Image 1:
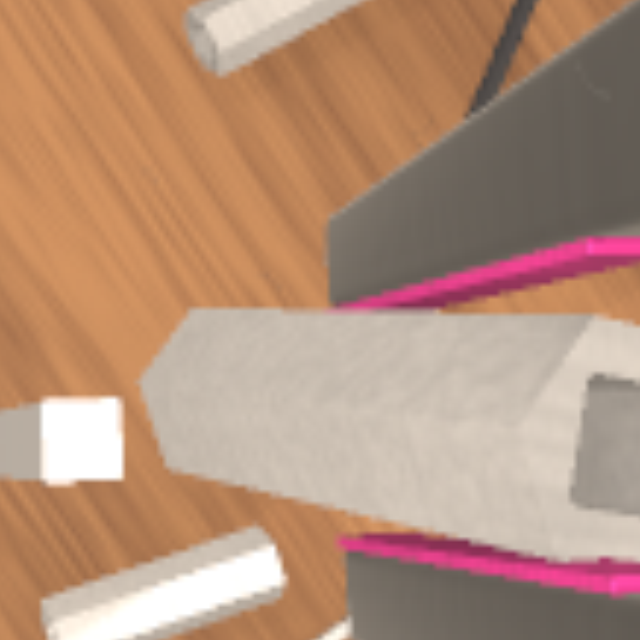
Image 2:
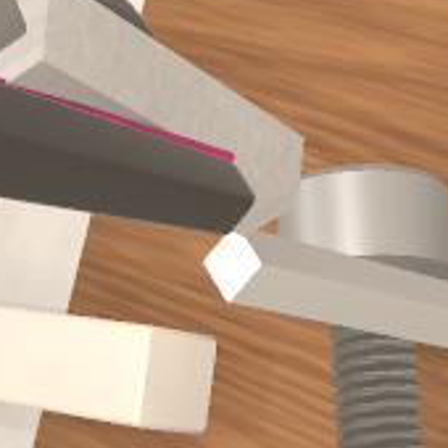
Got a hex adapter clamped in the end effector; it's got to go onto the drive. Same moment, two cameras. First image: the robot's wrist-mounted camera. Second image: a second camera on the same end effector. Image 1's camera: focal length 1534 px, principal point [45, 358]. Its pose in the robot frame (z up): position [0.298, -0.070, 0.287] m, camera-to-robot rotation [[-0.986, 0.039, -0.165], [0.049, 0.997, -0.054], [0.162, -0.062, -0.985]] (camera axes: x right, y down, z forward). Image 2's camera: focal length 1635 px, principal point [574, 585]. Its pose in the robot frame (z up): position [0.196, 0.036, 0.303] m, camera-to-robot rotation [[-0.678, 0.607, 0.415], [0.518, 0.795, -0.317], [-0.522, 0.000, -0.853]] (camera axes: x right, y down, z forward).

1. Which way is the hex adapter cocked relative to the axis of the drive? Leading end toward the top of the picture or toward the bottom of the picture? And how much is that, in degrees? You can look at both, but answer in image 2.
7° down
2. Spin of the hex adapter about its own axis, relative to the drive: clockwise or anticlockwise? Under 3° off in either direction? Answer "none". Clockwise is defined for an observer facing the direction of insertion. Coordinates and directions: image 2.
clockwise
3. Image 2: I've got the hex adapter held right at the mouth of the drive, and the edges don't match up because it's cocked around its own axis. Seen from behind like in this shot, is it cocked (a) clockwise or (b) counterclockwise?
a
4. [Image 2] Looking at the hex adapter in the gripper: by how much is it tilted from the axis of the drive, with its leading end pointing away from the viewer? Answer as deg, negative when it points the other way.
12
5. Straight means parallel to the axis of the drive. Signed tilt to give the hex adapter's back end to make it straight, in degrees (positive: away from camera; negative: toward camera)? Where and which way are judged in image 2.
+12°
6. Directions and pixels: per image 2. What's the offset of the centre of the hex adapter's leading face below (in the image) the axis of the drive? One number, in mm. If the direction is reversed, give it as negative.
-10.0
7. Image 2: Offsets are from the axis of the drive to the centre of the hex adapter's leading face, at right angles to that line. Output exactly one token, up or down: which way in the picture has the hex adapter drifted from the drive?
up
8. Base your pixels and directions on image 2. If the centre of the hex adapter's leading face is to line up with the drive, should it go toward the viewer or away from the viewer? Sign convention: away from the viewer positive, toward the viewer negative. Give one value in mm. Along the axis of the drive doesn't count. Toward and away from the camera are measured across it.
3.4
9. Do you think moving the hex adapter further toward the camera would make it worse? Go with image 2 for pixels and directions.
Yes
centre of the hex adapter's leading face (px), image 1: [218, 395]
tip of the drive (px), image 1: [82, 440]
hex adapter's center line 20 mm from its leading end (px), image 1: [363, 413]
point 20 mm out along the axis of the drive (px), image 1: [139, 437]
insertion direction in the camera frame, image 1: [-0.16, 0.06, 0.98]
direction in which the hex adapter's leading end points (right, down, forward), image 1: [-0.37, -0.04, 0.93]
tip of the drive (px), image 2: [232, 263]
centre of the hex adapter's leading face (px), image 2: [250, 171]
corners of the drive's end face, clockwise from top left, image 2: [236, 222], [262, 264], [228, 303], [202, 262]
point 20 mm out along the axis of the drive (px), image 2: [92, 229]
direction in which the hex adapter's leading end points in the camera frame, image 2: [0.31, 0.04, 0.95]
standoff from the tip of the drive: 3.8 mm
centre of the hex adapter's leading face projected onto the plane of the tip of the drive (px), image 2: [274, 179]
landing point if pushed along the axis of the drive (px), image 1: [205, 396]
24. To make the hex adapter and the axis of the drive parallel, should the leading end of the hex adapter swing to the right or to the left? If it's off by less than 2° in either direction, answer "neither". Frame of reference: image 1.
right
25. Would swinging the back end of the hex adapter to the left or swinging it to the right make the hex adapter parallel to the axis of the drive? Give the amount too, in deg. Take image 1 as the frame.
13° left
